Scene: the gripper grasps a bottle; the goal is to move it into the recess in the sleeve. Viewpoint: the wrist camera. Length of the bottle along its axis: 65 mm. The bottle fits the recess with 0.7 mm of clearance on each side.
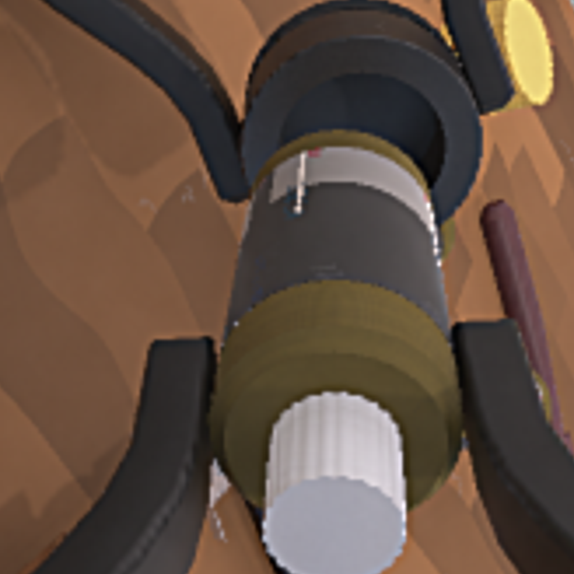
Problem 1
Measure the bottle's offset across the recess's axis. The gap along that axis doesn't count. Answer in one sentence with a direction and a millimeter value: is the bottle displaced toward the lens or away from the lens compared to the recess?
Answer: It is displaced 2 mm toward the lens.

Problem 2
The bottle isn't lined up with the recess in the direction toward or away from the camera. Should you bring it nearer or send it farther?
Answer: Farther

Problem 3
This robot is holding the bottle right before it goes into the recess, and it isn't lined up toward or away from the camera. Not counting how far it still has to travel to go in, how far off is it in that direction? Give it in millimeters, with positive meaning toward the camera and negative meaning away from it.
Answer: +2 mm

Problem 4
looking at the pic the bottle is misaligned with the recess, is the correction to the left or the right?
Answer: to the right

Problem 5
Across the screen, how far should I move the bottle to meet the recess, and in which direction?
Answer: 5 mm to the right

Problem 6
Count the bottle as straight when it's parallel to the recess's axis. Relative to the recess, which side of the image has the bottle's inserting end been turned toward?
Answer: Right
